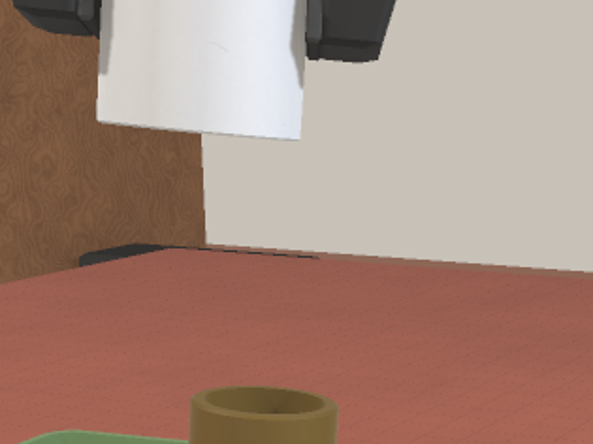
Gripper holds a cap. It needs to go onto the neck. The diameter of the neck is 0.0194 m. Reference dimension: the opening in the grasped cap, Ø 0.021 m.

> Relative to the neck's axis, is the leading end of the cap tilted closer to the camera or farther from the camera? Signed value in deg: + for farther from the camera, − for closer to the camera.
-3
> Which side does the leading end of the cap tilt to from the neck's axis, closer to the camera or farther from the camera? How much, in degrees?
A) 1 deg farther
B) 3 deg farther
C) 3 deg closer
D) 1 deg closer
C
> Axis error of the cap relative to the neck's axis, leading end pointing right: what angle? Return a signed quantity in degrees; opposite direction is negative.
-1
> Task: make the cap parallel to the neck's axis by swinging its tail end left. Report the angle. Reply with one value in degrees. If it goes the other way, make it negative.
1
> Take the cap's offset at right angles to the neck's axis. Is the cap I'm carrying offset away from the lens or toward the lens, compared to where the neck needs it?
It's offset away from the lens.
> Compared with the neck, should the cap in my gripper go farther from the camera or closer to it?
It should go closer to the camera.
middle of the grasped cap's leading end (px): (199, 131)
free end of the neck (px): (265, 400)
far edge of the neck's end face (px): (264, 385)
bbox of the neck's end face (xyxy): [190, 384, 338, 417]
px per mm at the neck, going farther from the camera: 1.6
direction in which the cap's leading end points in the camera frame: [-0.10, 0.98, 0.18]
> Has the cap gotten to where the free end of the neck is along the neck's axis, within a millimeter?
no
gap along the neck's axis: 3.41 cm
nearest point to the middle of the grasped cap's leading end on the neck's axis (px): (278, 141)
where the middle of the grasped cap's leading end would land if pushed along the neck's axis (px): (189, 385)
